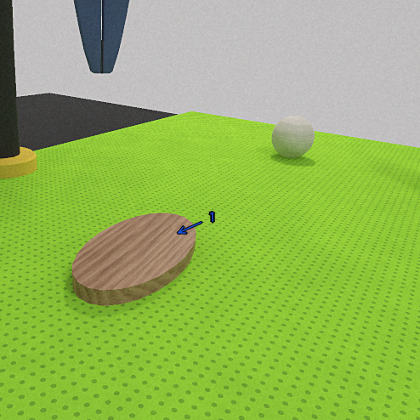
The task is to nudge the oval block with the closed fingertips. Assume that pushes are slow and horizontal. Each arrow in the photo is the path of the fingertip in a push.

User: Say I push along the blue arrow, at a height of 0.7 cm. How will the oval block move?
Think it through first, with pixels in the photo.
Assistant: The push goes from (201, 222) to (178, 232).
In the photo, it goes mostly left.
The center of mass is at (139, 251).
The push's line passes through the center of mass.
Pushing left, through the center of mass, slides it with almost no turn.
Answer: It slides along with almost no turn.
